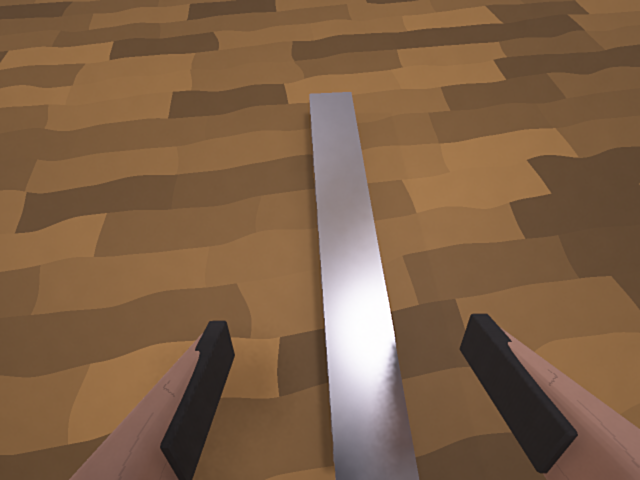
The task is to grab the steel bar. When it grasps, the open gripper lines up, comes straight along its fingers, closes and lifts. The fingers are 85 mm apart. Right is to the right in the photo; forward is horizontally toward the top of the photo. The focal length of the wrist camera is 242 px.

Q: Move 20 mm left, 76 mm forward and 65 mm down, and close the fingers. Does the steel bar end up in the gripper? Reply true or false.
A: false

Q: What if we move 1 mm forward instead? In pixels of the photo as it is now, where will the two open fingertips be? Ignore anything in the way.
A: (231, 336) and (463, 329)

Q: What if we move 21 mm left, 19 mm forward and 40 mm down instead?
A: (222, 303) and (377, 299)

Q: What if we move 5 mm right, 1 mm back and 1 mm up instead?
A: (243, 342) and (479, 335)
